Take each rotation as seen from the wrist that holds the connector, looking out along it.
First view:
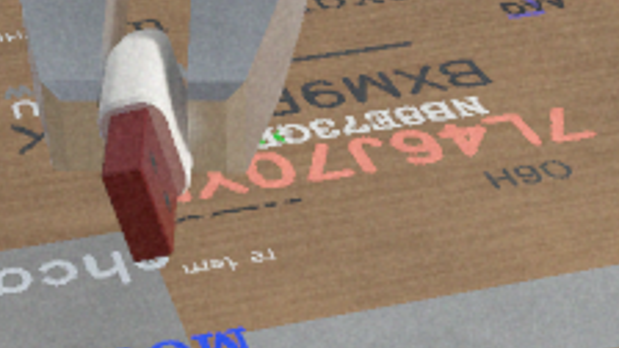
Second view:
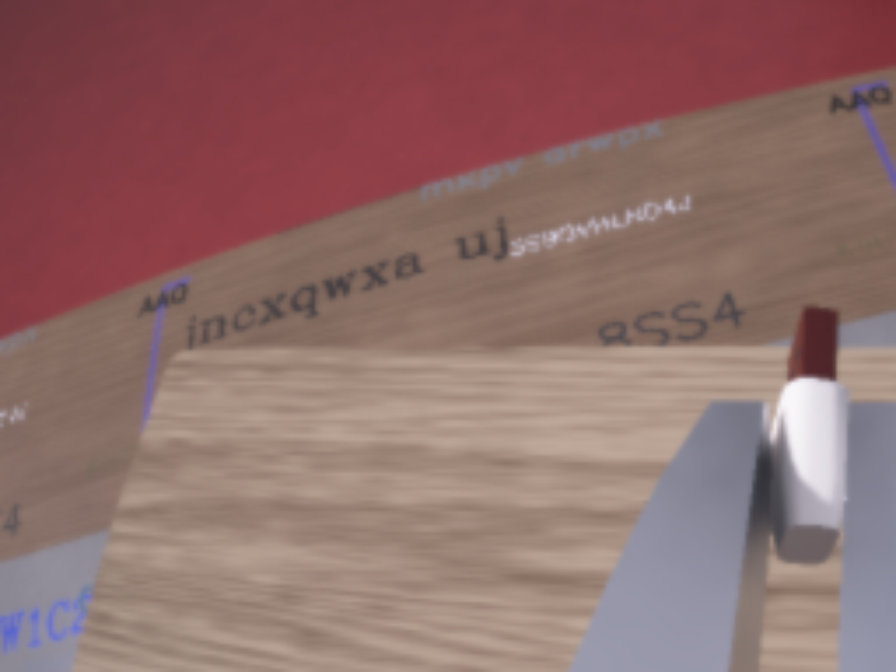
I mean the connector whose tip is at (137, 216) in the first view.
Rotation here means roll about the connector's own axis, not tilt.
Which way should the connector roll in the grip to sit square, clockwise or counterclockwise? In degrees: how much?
15 degrees counterclockwise
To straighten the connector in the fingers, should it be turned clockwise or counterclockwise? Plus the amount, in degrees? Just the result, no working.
15 degrees counterclockwise
